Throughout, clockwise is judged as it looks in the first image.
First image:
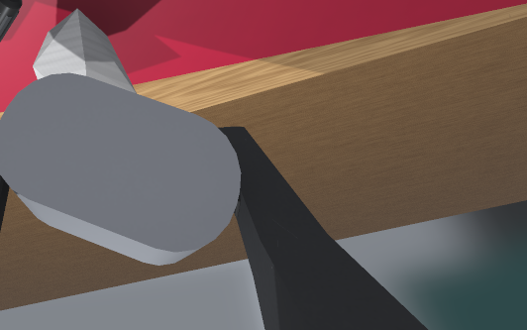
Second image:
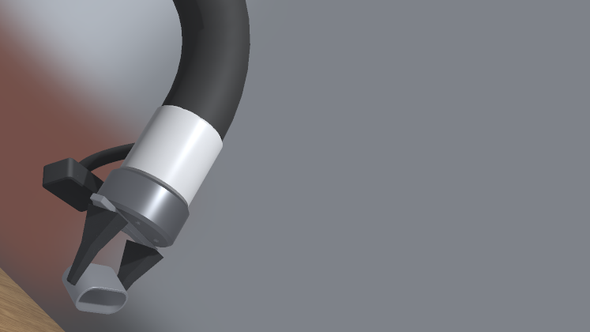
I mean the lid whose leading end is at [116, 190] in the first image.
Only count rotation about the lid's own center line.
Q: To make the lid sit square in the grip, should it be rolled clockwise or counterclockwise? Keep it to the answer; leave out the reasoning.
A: counterclockwise
